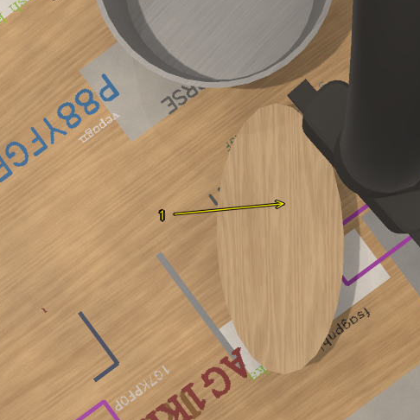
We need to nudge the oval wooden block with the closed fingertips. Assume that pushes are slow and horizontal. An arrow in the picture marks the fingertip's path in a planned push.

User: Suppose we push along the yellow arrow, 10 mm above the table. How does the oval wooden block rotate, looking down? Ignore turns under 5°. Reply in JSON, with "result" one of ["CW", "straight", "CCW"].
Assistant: {"result": "CW"}
